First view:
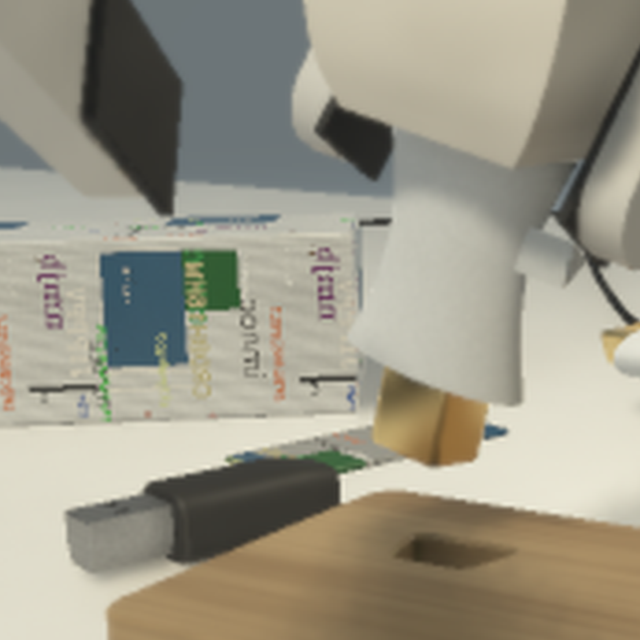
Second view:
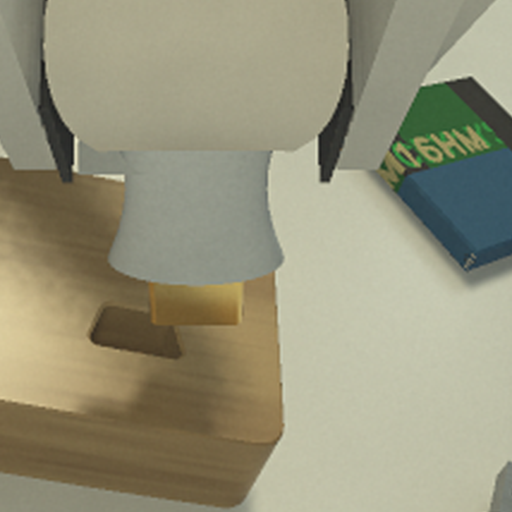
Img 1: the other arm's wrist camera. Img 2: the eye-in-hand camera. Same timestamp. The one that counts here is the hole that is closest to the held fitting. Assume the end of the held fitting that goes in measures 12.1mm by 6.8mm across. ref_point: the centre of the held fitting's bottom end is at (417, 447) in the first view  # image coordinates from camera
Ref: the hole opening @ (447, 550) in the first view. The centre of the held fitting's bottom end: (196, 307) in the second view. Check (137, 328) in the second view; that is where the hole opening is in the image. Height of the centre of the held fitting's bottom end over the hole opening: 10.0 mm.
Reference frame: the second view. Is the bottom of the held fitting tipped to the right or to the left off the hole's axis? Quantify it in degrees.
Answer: right, 15 degrees
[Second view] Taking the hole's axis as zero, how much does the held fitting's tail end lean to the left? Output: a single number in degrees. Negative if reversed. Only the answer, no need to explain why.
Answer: 15
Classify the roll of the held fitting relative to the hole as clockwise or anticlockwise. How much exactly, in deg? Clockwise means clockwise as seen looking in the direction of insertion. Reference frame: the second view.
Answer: 0 degrees
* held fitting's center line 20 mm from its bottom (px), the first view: (452, 276)
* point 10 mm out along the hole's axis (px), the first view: (444, 460)
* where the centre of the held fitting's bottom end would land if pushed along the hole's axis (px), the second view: (176, 353)
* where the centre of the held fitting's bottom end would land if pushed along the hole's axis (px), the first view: (421, 534)
